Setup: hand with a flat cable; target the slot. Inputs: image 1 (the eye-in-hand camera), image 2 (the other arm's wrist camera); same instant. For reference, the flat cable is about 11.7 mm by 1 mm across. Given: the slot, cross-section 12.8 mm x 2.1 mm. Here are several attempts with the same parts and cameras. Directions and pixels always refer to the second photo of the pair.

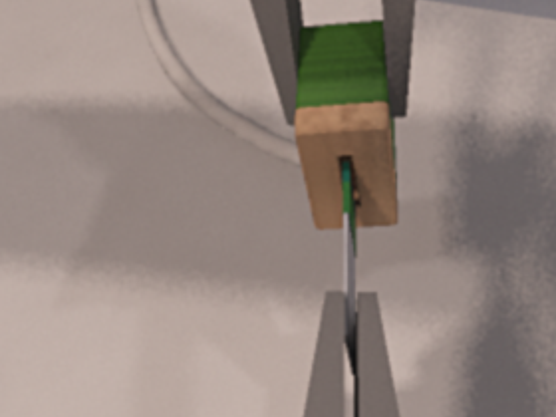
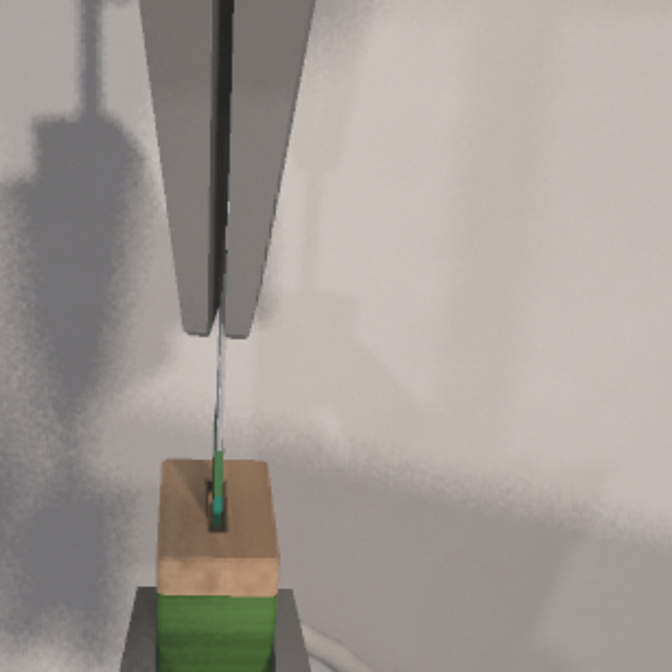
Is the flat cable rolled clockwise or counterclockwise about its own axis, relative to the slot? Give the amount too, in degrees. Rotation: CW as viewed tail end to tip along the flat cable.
0 deg
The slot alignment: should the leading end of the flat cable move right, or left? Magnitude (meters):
0.000 m
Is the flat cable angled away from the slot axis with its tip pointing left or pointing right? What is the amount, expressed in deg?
0 deg

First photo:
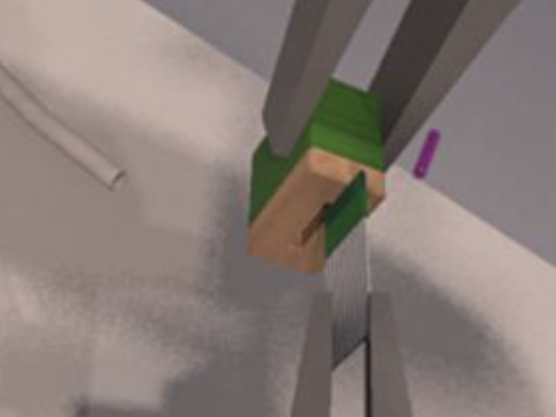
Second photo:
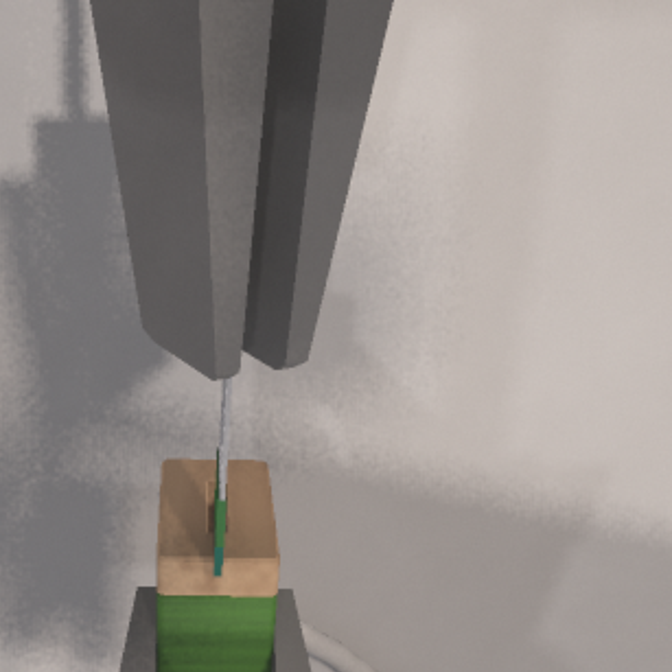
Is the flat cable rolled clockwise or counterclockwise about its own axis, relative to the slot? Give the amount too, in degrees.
clockwise, 1 deg
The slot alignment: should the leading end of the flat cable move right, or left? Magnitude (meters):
0.000 m
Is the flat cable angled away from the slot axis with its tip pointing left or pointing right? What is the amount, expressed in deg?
left, 1 deg

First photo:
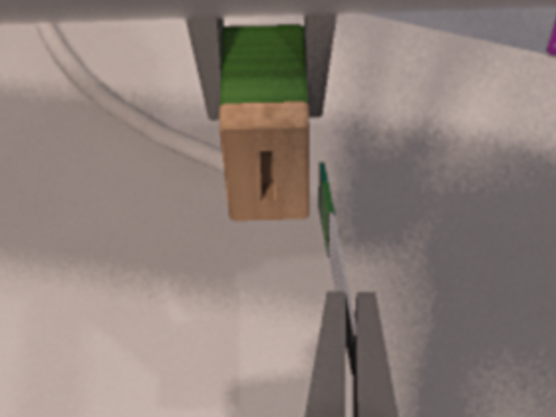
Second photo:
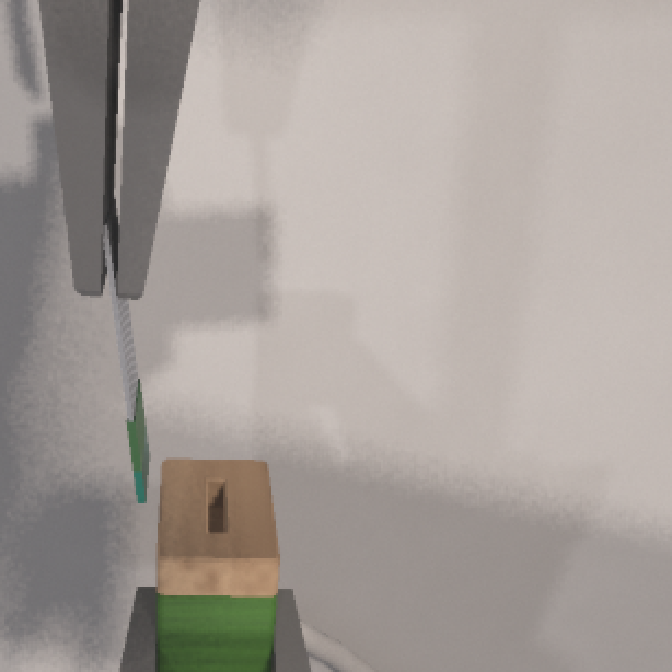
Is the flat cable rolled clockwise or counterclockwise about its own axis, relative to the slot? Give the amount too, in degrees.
0 deg
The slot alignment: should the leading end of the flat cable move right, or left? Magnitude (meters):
right, 0.009 m
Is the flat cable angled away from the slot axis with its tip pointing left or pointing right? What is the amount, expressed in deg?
right, 6 deg
